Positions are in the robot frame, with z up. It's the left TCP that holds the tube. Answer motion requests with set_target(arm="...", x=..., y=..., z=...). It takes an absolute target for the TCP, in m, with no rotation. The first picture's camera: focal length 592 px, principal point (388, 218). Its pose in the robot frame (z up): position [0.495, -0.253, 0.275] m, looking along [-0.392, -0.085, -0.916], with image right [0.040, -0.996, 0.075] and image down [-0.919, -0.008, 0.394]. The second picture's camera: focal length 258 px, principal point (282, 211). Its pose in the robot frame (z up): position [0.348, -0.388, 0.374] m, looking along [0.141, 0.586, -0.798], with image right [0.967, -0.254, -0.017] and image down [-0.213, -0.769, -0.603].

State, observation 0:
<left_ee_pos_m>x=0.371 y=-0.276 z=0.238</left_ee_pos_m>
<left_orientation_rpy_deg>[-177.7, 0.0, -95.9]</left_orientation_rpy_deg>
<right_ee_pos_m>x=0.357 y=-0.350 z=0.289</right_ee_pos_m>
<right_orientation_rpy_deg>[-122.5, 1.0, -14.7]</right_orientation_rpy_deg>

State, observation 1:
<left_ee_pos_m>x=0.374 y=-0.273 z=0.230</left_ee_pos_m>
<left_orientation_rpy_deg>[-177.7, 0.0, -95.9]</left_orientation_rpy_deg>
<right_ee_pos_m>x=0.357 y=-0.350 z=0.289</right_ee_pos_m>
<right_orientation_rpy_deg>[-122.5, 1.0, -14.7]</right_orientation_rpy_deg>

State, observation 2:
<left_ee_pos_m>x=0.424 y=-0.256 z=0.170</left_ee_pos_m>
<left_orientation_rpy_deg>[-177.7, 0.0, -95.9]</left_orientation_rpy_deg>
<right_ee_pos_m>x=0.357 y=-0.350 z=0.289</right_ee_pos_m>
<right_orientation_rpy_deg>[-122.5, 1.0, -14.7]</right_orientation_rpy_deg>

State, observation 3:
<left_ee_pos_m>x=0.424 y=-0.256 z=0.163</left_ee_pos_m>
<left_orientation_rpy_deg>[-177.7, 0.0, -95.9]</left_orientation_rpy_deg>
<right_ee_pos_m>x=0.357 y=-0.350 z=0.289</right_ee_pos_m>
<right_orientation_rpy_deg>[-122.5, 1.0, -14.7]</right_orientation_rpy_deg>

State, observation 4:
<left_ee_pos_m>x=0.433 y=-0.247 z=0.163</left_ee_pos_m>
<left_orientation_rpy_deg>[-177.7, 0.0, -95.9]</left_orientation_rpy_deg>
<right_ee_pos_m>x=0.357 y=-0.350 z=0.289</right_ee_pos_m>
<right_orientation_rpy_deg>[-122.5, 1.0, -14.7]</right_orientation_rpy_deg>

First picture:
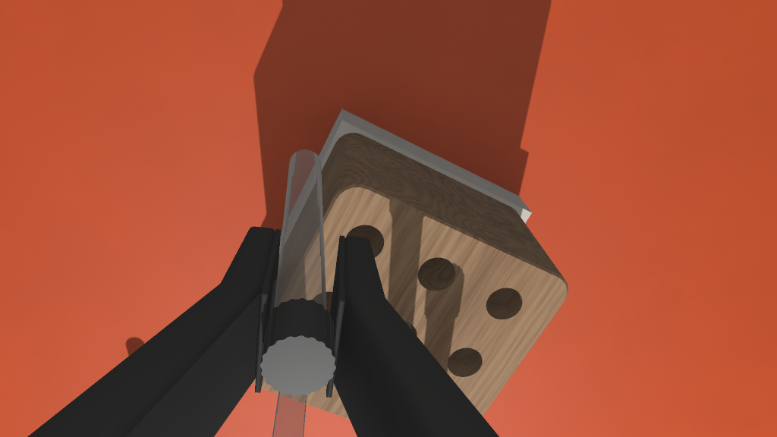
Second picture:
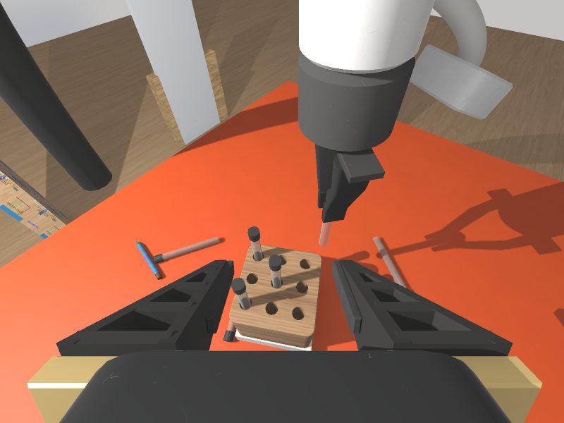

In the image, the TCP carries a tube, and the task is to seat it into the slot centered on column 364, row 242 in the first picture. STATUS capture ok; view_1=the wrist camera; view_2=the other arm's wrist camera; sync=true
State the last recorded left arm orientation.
[-177.7, 0.0, -95.9]

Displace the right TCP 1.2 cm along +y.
set_target(arm="right", x=0.357, y=-0.338, z=0.289)

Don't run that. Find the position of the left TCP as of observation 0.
x=0.371 y=-0.276 z=0.238

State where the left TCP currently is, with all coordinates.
x=0.433 y=-0.247 z=0.163
